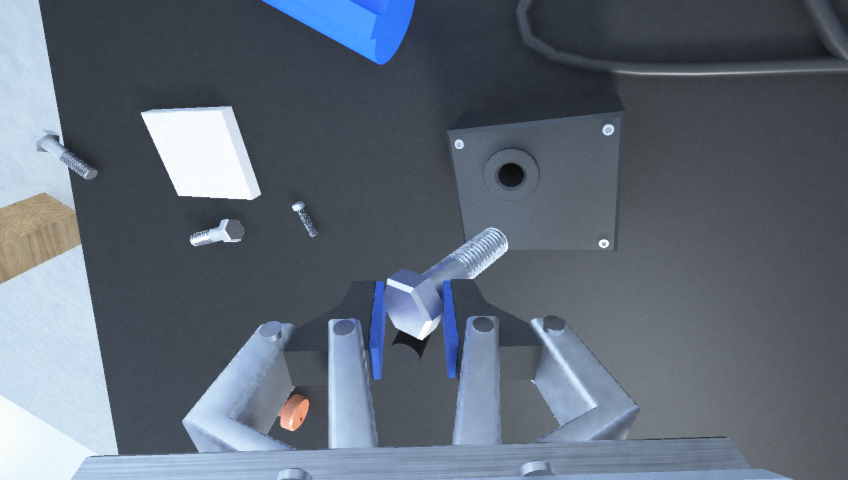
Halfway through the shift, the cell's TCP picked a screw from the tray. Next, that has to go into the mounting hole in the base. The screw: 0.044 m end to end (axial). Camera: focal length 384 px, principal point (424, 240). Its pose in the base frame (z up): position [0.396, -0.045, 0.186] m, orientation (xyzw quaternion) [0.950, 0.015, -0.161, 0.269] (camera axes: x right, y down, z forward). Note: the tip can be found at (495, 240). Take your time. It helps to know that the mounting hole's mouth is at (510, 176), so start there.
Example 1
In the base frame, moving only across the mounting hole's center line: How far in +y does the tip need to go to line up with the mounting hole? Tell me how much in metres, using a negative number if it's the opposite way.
0.0048
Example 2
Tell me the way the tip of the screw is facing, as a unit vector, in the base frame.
[0.38, -0.03, -0.93]
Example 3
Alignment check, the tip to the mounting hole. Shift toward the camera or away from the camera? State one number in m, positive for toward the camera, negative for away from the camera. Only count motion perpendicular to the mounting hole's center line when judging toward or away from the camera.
0.0044
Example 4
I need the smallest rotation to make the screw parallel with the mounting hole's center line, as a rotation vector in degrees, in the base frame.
[2, 22, 0]
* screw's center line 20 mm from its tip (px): (459, 268)
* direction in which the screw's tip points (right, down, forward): [0.65, -0.40, 0.65]
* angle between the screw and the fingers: 42 degrees
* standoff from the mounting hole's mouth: 0.0441 m
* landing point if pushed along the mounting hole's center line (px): (512, 187)
